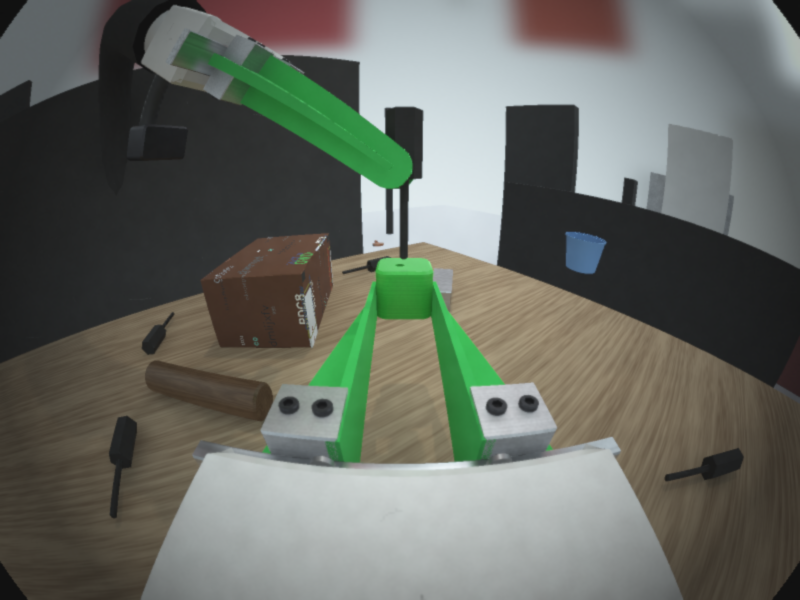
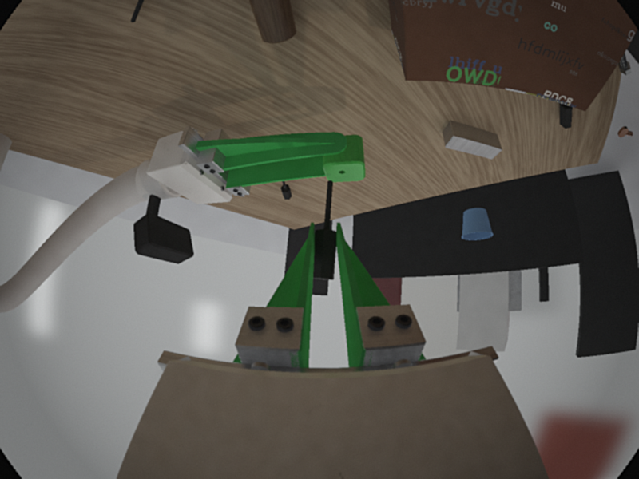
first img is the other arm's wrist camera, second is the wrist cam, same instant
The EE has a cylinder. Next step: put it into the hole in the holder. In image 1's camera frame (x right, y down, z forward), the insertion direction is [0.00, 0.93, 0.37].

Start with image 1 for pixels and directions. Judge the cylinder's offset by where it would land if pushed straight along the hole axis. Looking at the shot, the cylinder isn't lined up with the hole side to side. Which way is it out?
Right

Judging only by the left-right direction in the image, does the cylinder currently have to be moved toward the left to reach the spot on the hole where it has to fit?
Yes

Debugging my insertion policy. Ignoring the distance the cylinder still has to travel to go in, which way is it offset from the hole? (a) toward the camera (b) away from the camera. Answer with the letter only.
a

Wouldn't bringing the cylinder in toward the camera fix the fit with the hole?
No

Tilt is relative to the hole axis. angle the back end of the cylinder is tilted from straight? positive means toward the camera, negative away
+4°

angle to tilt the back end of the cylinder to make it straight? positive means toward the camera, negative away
-4°
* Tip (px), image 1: [403, 258]
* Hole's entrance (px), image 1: [399, 265]
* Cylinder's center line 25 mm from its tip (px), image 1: [404, 206]
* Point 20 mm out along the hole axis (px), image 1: [399, 226]
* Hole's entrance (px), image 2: [342, 172]
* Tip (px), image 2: [330, 181]
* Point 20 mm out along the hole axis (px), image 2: [342, 197]
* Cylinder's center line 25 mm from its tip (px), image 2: [327, 213]
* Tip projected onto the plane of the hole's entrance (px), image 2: [330, 174]
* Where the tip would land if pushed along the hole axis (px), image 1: [403, 270]

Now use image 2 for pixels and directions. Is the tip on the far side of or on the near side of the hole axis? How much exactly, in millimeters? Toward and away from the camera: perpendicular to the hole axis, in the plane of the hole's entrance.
3 mm to the far side

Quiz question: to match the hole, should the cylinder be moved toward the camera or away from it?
Toward it
